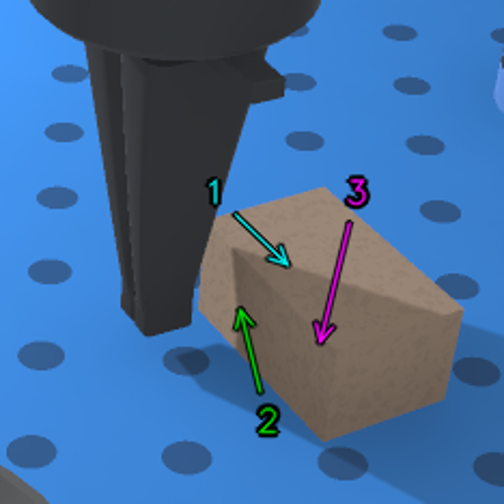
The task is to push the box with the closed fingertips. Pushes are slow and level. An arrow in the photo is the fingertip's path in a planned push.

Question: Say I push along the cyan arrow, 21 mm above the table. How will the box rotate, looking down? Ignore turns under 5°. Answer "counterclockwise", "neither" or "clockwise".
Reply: neither
